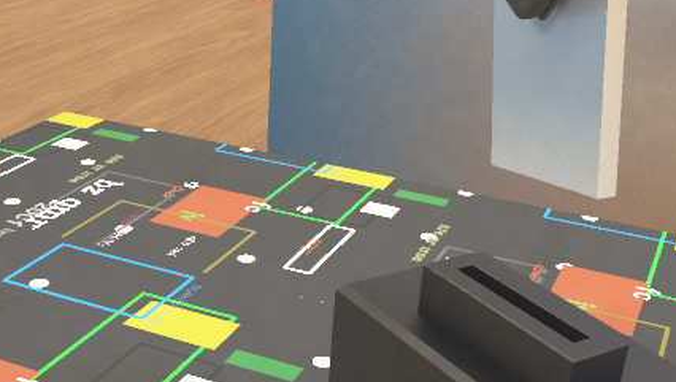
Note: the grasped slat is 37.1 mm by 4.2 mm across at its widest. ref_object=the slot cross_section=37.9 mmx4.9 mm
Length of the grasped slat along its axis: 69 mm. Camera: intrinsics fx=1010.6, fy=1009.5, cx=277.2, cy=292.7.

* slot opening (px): [519, 300]
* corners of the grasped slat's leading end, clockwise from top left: [491, 165], [507, 162], [615, 197], [597, 200]
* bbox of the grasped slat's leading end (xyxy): [491, 162, 615, 200]
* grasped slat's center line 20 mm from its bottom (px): [552, 81]
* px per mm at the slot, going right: 4.7
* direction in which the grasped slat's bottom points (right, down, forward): [0.05, 0.94, 0.33]
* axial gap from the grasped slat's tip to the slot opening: 29.4 mm
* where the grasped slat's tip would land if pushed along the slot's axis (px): [526, 305]
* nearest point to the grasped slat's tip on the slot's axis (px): [541, 175]
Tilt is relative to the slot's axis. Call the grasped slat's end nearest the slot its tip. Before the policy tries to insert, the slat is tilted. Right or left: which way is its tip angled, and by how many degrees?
Right, 7 degrees
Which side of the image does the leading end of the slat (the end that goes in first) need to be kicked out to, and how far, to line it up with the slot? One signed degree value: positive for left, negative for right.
7°
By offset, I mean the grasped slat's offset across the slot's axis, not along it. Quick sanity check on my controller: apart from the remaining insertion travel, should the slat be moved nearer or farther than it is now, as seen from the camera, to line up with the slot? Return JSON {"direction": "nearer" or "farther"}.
{"direction": "farther"}
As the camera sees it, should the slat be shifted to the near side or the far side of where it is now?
the far side
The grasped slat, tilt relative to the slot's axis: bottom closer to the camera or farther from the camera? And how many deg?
7° closer
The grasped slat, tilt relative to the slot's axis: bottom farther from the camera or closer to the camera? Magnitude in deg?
7° closer
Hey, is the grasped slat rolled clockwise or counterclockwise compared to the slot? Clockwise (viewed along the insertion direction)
clockwise
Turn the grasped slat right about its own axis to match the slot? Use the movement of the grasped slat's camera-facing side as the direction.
yes
